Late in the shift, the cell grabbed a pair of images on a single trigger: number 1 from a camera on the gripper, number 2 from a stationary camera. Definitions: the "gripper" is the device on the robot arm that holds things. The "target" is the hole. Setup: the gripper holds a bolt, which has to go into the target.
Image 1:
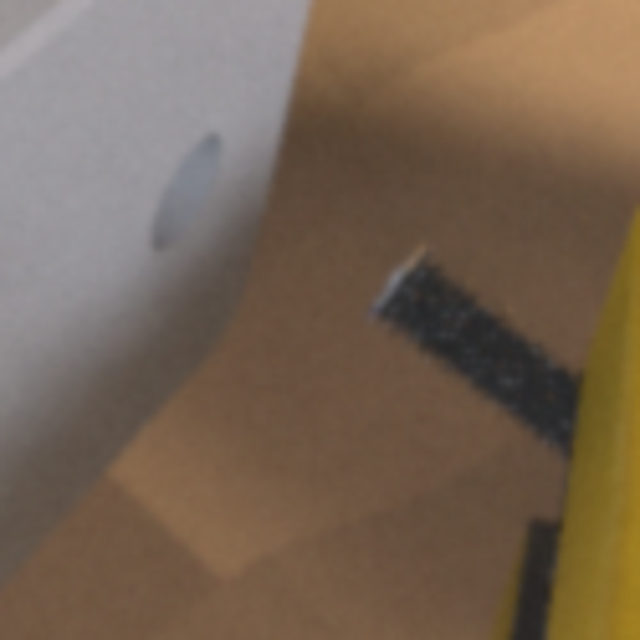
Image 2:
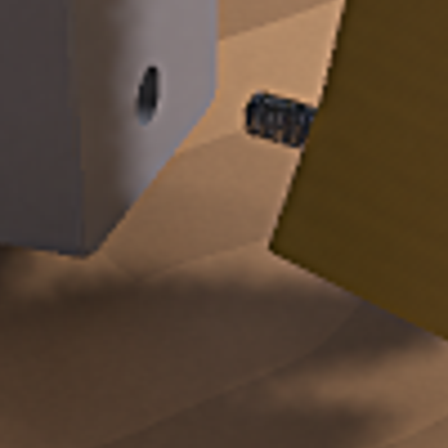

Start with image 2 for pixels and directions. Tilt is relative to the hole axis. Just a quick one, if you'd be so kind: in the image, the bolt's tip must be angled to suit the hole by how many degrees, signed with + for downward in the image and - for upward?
+5.5°

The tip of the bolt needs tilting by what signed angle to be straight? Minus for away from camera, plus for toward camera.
+13.1°
